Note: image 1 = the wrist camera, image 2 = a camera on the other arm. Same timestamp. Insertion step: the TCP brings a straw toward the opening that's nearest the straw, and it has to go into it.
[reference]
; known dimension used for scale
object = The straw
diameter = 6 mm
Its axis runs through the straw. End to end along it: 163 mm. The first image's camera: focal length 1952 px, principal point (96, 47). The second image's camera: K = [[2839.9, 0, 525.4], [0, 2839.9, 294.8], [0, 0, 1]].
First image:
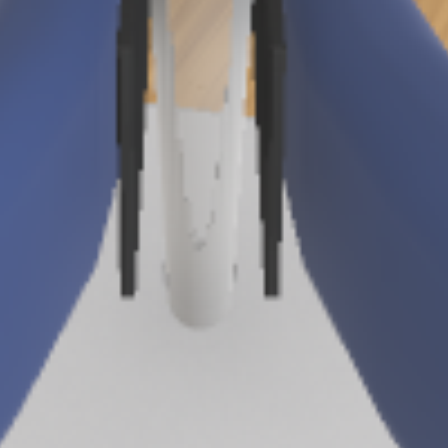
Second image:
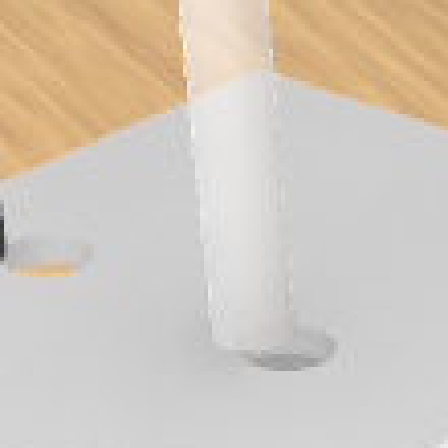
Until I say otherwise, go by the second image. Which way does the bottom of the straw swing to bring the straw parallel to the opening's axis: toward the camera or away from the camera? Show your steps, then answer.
If it were straight, the straw would be seen about 63° from end-on
It's seen about 65° from end-on
Its top leans 65 - 63 = 2° away from the camera, so its bottom points toward the camera
=> away
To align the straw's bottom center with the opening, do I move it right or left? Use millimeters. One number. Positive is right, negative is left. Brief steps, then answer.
Bottom at (254, 334), opening at (287, 347)
Gap along the axis ≈ 0.4 mm
Pushed straight in, it lands at (254, 338)
Its miss has a component of 32.5 px left
Scale that way ≈ 14.02 px/mm
Offset = 32.5 / 14.02 = 2.3 mm
=> 2.3
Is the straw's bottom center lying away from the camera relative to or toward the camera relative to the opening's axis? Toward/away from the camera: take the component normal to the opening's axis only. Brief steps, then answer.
The second image: bottom at (254, 334), opening at (287, 347)
The first image: bottom at (199, 298), opening at (198, 272)
Let g be the gap along the axis, d the offset away from the second image's camera, and s the offset to the right in the second image
s ≈ -2.3 mm
In the second image it looks 1.0 mm out along the axis: 0.89 g + 0.46 d = 1.0
In the first image it looks 0.1 mm across the axis (right is positive): -0.84 d - 0.54 s = 0.1
Solving: g = 0.4 mm, d = 1.4 mm
=> away
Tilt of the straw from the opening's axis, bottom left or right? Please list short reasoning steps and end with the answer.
Bottom at (254, 334)
20 mm back along its center line: (229, 71)
If it were straight, that would be at (251, 75)
The difference has a component of 21.9 px left
At about 14.63 px/mm, that's 21.9 / 14.63 = 1.5 mm
Its top leans asin(1.5 / 20) = 4° that way, so its bottom points right
=> right
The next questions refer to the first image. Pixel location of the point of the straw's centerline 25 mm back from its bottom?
(200, 230)
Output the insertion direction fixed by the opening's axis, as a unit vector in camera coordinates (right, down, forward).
[0.05, 0.43, 0.90]
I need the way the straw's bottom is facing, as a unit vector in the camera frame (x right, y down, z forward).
[0.05, 0.35, 0.94]
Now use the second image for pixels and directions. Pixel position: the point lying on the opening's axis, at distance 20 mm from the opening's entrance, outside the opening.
(285, 87)
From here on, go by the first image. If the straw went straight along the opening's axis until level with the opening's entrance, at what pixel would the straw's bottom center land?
(199, 299)
